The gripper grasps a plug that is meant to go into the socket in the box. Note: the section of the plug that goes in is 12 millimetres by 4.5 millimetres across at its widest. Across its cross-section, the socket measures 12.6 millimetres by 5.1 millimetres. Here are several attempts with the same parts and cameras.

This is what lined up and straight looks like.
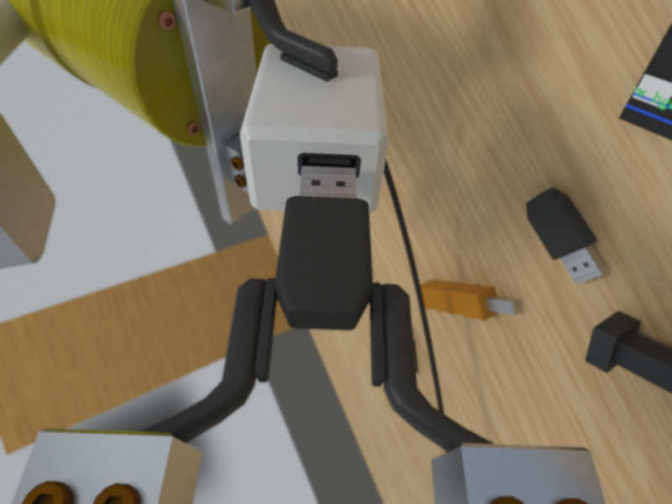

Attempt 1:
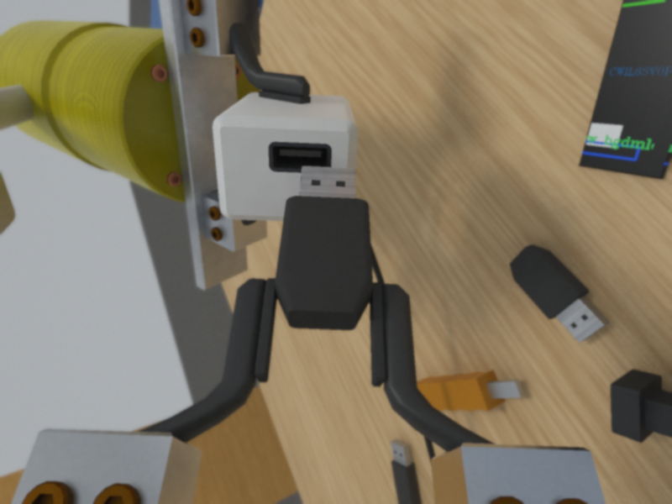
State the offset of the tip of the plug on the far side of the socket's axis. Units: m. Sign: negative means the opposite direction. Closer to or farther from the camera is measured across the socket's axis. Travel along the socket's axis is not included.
0.0020
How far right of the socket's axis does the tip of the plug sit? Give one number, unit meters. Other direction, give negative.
0.0069
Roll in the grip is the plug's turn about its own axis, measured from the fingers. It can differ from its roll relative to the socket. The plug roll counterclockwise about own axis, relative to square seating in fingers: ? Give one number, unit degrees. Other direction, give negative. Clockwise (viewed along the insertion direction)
0
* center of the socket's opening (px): (300, 157)
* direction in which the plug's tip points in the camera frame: [0.02, -0.76, 0.65]

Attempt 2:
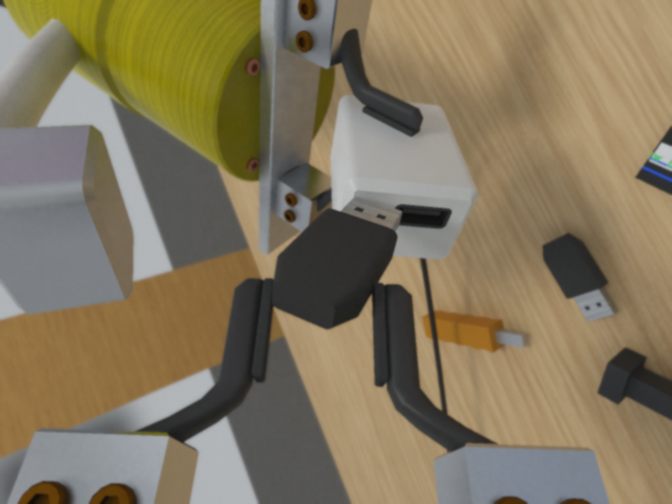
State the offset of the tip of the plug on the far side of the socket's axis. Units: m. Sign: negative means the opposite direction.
-0.0077
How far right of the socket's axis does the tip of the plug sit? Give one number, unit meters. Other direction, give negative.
-0.0102
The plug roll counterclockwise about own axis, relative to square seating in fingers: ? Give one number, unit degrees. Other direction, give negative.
-5
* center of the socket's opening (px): (421, 216)
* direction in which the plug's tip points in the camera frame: [0.41, -0.48, 0.77]

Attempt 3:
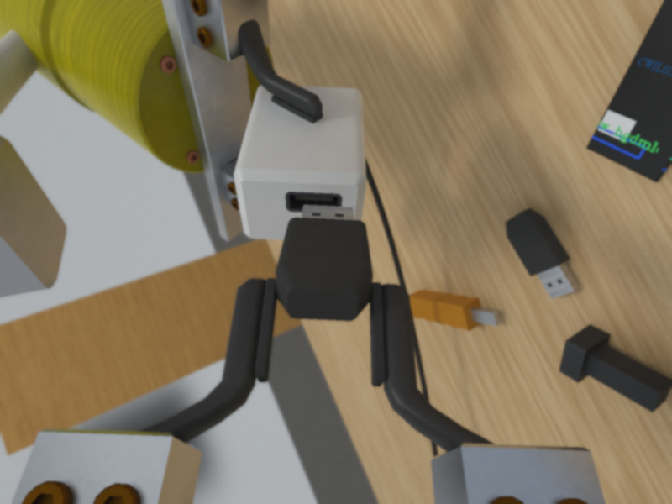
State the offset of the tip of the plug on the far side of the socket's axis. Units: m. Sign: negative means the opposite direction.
-0.0022
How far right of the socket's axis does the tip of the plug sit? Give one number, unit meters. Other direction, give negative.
0.0037
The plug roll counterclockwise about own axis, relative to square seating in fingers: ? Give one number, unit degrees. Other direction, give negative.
0
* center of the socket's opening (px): (313, 202)
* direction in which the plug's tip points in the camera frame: [0.01, -0.47, 0.88]

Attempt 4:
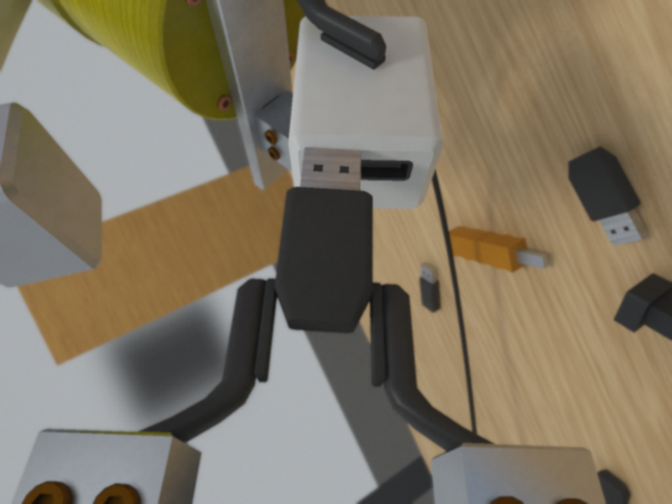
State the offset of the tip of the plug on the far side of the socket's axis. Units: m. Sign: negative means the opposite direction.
-0.0058
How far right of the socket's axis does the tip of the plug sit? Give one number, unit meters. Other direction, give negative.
-0.0103
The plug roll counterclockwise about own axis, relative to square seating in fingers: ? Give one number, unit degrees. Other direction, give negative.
0
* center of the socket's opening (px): (379, 170)
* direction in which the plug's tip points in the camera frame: [0.05, -0.88, 0.48]
